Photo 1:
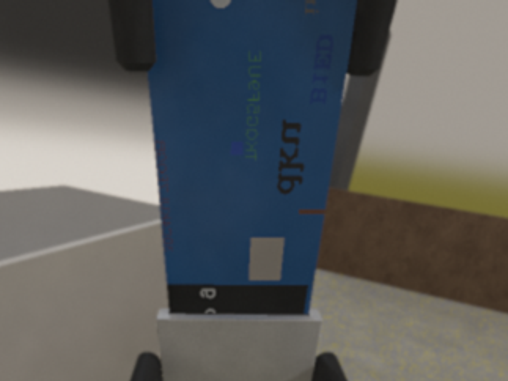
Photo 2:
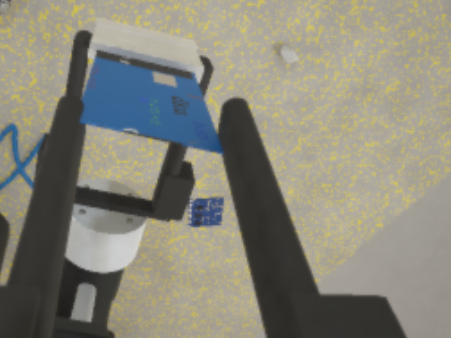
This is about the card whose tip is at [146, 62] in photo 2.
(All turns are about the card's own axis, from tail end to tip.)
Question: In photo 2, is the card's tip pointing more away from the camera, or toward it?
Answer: Away

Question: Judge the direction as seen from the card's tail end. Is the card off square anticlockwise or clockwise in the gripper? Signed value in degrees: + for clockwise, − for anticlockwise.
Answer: 13

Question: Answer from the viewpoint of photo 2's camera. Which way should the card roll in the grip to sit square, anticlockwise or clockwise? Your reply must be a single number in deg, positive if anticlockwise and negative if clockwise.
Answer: 13
